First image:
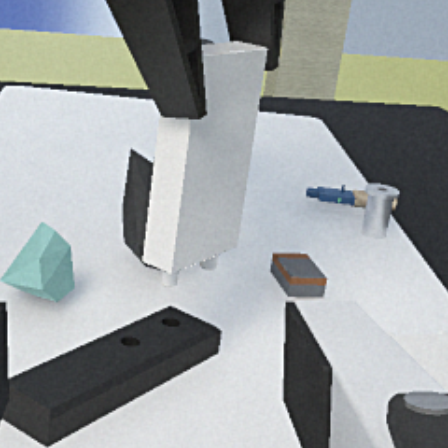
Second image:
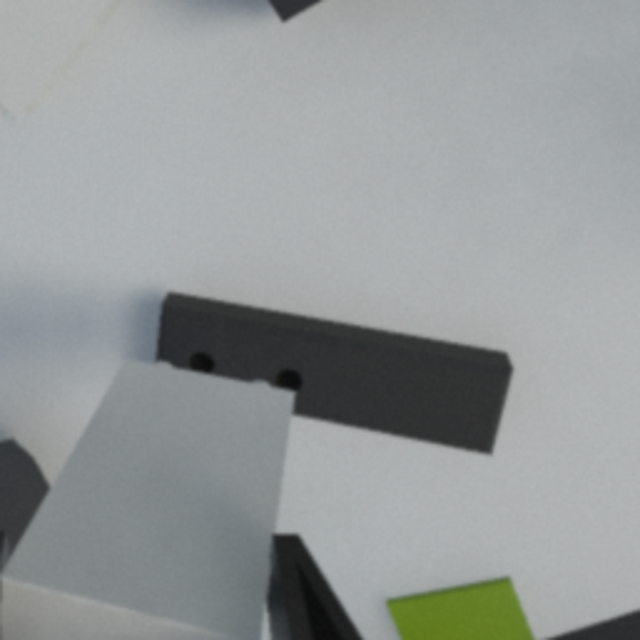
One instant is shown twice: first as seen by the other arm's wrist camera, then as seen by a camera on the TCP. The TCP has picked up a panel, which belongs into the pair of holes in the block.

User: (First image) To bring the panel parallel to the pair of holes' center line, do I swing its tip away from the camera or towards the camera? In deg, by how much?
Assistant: 0°

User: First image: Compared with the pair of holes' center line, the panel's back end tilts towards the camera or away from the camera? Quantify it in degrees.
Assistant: 0°

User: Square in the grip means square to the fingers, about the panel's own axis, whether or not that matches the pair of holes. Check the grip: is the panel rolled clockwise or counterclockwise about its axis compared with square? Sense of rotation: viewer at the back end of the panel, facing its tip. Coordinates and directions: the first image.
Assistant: Clockwise
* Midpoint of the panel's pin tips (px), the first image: [188, 275]
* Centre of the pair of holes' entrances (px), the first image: [151, 331]
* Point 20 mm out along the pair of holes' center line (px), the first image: [158, 275]
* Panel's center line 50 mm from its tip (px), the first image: [209, 123]
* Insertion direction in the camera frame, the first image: [-0.11, 0.94, 0.33]
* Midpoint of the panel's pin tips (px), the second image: [211, 381]
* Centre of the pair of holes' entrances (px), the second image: [245, 372]
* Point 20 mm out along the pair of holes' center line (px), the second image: [233, 415]
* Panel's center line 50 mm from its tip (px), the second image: [159, 533]
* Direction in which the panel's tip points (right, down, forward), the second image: [0.23, -0.27, 0.94]
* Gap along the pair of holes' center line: 21.3 mm
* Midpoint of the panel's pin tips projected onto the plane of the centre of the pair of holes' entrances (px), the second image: [225, 338]
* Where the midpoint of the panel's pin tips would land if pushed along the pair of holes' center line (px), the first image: [180, 335]

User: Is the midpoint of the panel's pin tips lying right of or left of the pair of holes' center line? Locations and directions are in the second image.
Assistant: Left

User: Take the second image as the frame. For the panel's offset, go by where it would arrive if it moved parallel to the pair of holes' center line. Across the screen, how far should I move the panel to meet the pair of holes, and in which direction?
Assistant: 6.6 mm to the right

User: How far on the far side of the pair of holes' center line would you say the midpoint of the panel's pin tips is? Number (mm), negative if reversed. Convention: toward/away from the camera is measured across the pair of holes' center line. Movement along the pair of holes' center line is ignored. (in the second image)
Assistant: -6.9

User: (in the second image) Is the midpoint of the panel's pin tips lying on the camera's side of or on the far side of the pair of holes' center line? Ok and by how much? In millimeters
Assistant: Camera's side, 6.9 mm
